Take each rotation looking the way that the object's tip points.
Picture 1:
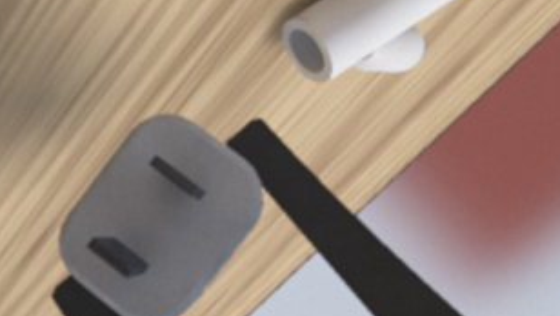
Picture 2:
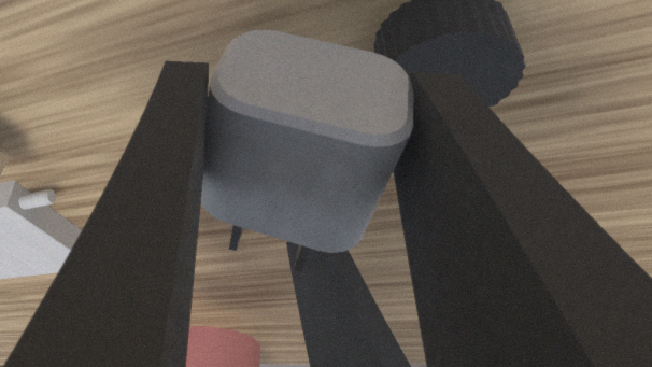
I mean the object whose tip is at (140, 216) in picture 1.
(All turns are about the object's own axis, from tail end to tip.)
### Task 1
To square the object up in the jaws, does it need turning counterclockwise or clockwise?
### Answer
Counterclockwise
